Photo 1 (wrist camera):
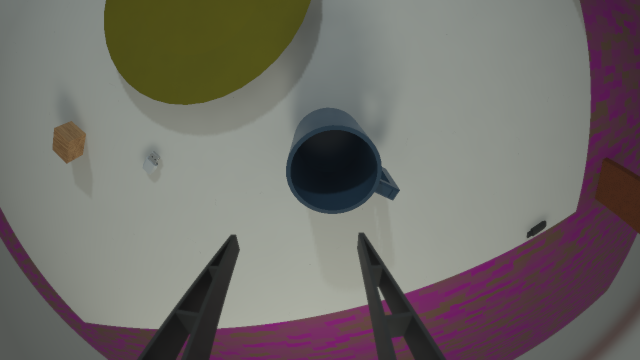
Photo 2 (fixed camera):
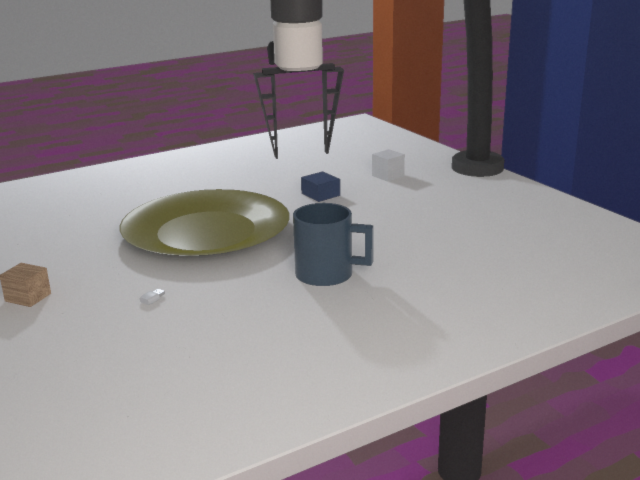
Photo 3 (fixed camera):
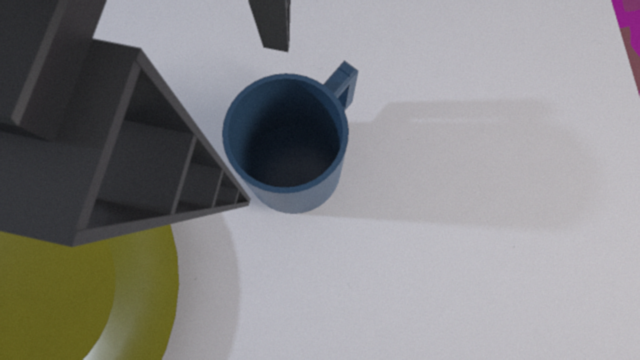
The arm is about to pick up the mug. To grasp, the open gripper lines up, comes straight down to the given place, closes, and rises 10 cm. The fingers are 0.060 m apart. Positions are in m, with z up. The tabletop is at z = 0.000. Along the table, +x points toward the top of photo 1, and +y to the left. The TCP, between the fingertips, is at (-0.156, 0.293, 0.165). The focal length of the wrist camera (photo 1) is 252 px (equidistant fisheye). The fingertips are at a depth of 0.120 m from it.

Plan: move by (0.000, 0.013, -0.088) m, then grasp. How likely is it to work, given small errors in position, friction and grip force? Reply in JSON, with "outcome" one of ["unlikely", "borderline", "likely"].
{"outcome": "likely"}
